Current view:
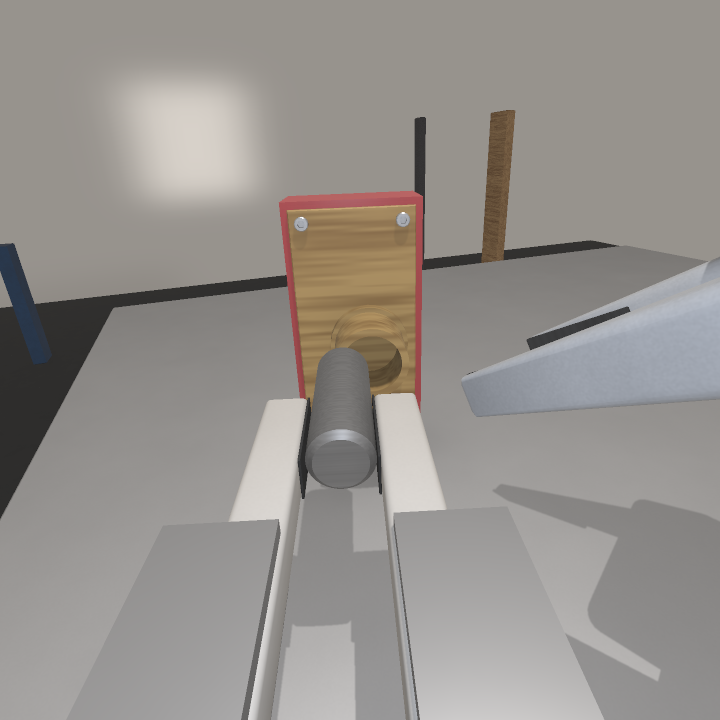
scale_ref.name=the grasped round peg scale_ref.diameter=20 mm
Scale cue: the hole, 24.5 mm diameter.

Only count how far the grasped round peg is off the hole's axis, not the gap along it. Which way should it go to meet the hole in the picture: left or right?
Right

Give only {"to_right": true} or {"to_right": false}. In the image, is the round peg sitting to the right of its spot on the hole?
{"to_right": false}
